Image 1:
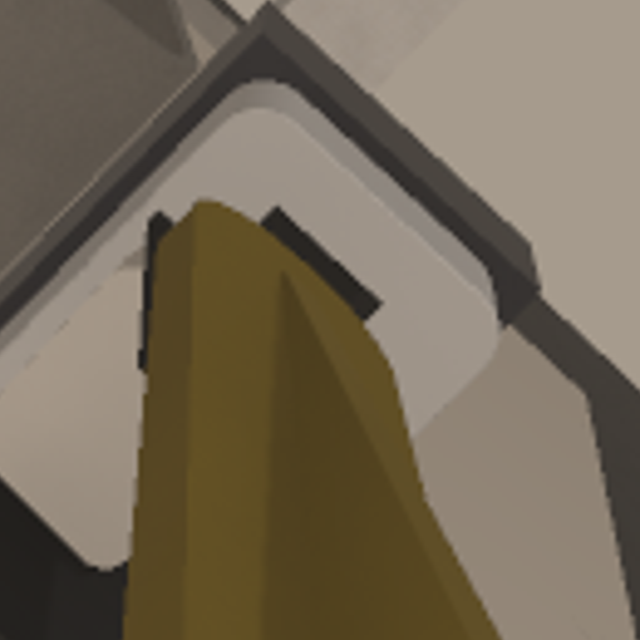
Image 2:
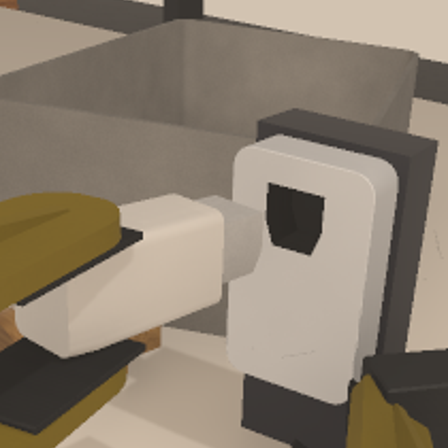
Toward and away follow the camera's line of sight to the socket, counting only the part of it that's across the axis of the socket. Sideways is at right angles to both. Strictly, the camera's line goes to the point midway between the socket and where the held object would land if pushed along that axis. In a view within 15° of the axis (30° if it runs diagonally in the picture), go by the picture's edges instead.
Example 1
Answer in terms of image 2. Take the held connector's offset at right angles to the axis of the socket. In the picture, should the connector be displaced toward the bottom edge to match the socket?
Yes
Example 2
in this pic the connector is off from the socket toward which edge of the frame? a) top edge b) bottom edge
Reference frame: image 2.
a
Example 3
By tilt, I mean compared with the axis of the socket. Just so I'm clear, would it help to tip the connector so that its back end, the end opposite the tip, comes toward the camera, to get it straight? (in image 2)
Yes
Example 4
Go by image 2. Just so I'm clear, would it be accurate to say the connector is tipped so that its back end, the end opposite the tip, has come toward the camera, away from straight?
No
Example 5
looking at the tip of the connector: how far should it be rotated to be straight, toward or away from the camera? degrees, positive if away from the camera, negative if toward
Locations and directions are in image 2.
+7°
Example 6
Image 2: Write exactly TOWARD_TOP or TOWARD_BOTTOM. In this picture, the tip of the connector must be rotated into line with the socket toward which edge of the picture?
TOWARD_TOP
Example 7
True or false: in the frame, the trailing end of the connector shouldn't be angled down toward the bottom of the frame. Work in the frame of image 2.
False
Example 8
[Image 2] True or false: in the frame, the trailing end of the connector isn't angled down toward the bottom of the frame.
True
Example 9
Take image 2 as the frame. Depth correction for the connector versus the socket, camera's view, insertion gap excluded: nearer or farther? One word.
nearer
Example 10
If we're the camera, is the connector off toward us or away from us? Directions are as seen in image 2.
away from us
